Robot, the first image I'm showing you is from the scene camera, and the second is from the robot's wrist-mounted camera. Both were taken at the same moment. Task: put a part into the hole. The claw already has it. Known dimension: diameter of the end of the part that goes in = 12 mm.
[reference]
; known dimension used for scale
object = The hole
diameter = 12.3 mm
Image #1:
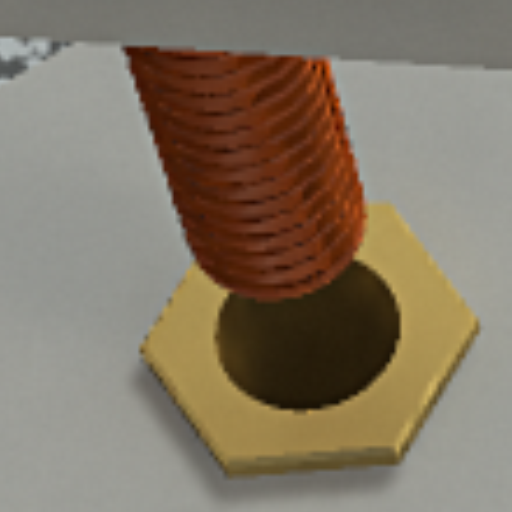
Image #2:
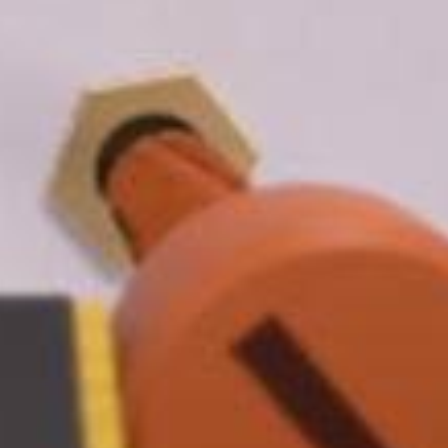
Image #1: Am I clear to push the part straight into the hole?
Yes. It's lined up and straight, so push it straight in.
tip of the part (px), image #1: (277, 225)
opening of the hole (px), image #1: (307, 330)
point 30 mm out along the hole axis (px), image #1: (231, 69)
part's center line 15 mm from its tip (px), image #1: (238, 91)
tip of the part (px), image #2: (169, 192)
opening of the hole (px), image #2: (153, 171)
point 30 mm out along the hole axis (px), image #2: (196, 232)
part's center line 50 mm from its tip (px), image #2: (271, 338)
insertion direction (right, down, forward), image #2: [0.00, -0.17, 0.98]
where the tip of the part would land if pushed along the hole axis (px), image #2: (153, 170)
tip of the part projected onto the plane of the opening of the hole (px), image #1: (307, 329)
